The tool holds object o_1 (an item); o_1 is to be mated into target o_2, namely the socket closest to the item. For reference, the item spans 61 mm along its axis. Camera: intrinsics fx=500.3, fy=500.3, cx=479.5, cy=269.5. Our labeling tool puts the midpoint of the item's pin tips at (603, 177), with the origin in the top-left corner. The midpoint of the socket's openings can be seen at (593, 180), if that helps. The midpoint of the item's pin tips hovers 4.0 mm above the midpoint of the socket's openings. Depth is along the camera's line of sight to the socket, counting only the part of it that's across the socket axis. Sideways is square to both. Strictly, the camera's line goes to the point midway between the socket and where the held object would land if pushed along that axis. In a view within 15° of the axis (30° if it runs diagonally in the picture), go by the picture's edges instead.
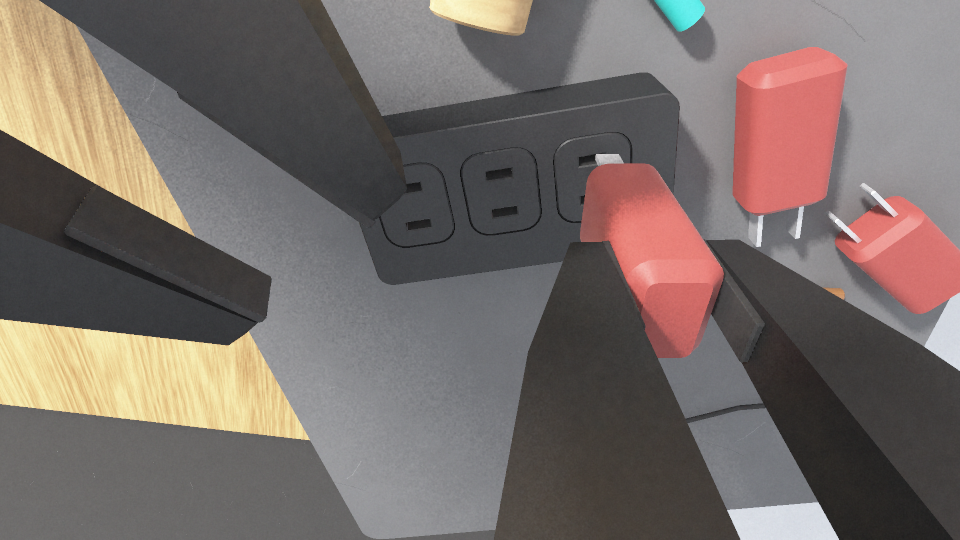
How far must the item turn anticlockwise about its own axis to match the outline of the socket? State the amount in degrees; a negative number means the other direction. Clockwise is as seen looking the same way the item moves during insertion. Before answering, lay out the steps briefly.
Across its leading end, its midline runs from (592, 177) to (614, 177)
Matched to the socket, that would run from (592, 178) to (614, 175)
So it's rolled about 9° clockwise
So: +9

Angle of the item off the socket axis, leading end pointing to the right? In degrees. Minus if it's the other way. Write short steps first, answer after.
Leading end at (603, 177)
50 mm back along its center line: (653, 285)
If it were straight, that would be at (656, 285)
The difference has a component of 2.7 px to the left
At about 5.14 px/mm, that's 2.7 / 5.14 = 0.5 mm
Its back end leans asin(0.5 / 50) = 1° that way, so its leading end points to the right
So: +1

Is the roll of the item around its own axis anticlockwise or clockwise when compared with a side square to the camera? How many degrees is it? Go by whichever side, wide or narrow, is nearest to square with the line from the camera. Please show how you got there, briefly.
Across its leading end, its midline runs from (592, 177) to (614, 177)
Square to the camera, that would run from (593, 182) to (613, 172)
So it's rolled about 29° clockwise
So: 29° clockwise

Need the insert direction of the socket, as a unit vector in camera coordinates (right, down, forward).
[-0.01, -0.59, 0.81]

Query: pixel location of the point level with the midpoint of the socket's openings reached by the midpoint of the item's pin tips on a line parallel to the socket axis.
(600, 171)

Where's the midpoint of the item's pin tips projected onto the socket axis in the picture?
(596, 186)
